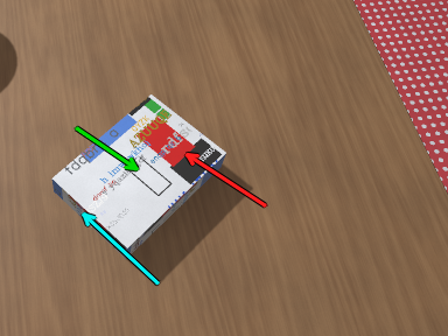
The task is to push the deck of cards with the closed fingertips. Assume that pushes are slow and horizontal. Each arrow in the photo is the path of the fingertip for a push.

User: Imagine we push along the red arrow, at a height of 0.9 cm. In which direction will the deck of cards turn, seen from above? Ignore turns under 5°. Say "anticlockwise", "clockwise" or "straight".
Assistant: anticlockwise
